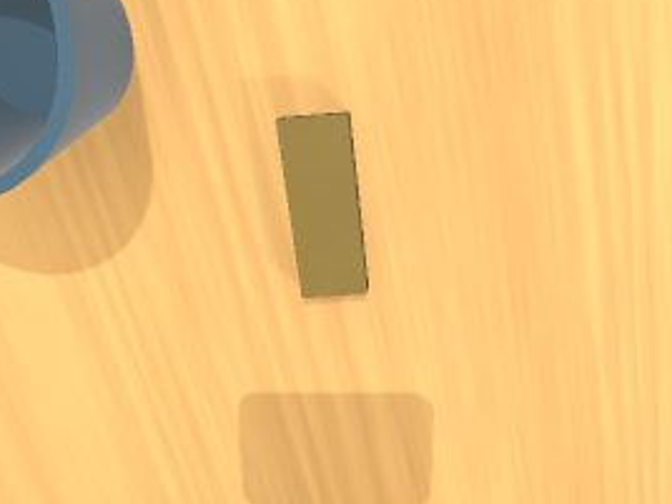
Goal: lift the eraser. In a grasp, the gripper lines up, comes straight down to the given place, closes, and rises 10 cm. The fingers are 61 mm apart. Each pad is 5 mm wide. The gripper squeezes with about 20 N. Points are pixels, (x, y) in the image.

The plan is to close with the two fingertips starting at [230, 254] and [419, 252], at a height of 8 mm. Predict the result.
It's held firmly, and lifts cleanly.
